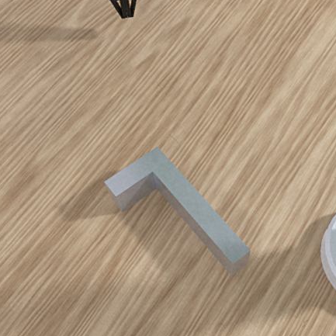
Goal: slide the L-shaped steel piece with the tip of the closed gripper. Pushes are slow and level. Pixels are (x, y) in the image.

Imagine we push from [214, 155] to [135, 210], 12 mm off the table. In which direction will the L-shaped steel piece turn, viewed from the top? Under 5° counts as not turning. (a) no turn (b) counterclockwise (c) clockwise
b
